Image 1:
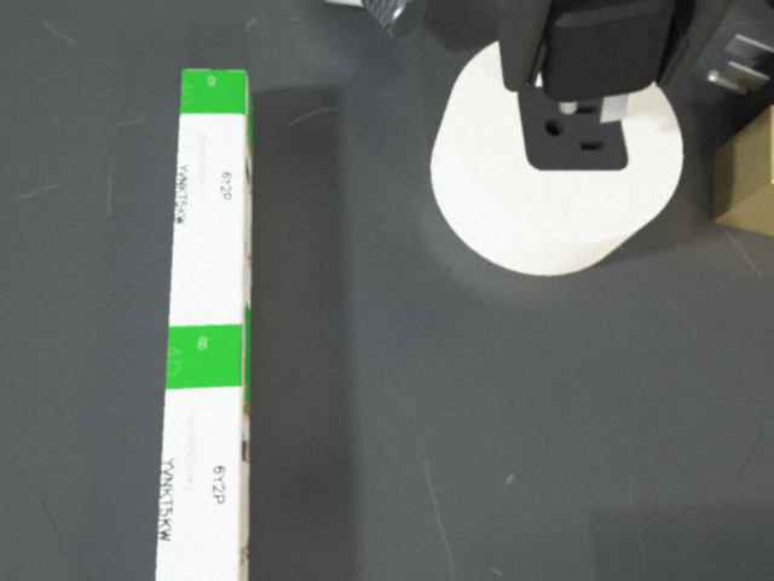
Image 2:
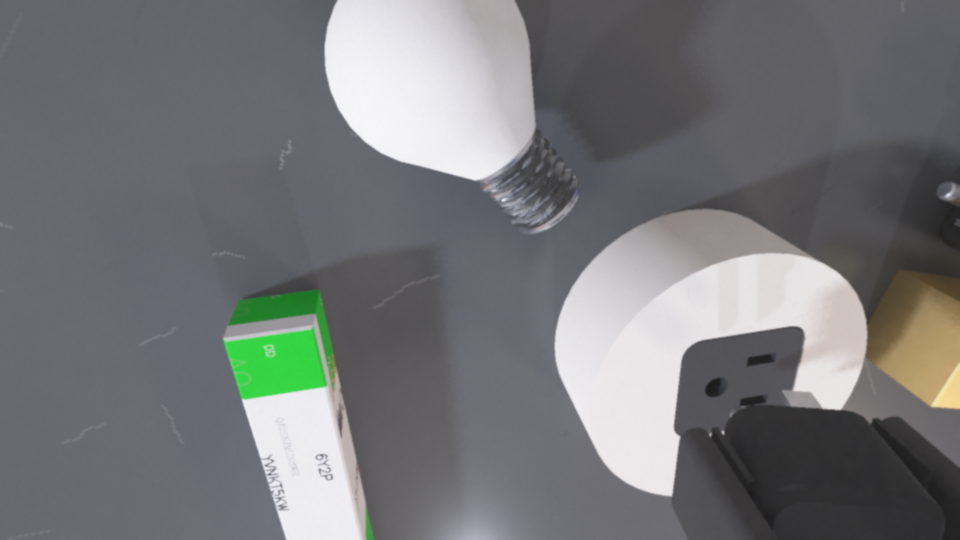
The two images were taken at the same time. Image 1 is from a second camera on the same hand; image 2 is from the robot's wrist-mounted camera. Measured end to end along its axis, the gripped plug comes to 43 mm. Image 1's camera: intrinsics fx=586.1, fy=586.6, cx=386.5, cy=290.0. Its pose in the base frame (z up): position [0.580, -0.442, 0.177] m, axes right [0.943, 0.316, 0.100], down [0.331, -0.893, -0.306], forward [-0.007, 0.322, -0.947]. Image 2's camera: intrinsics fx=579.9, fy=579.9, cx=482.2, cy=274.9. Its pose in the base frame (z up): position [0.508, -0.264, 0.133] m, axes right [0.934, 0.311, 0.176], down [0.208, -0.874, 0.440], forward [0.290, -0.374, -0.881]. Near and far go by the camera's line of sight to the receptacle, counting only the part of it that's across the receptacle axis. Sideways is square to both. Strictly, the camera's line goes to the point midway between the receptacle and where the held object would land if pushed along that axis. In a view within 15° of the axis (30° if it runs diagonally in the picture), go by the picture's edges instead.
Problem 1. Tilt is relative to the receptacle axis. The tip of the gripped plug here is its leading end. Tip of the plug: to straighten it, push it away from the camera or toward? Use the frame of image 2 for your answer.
Toward
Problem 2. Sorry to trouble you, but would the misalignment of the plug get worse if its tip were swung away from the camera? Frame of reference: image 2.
Yes
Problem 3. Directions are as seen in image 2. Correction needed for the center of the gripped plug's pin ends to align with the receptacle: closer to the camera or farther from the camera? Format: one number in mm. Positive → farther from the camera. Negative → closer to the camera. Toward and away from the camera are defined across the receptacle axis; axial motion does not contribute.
0
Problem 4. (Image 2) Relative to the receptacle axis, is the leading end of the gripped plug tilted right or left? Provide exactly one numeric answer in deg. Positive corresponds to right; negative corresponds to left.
9
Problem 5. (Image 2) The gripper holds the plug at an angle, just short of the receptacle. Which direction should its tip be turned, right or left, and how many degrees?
Left, 9 degrees
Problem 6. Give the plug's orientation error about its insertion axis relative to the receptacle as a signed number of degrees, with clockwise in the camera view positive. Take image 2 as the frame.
3°
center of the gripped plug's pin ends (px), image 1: [589, 105]
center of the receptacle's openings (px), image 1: [572, 127]
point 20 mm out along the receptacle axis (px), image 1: [602, 85]
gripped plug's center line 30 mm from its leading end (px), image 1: [599, 18]
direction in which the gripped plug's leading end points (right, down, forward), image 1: [0.22, 0.41, 0.88]
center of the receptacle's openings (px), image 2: [738, 383]
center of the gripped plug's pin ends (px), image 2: [766, 415]
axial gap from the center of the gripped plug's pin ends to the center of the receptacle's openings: 12 mm
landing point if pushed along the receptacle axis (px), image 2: [738, 384]
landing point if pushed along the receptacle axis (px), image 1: [573, 128]
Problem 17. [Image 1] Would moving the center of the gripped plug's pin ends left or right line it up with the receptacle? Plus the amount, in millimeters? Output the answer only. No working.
0 mm
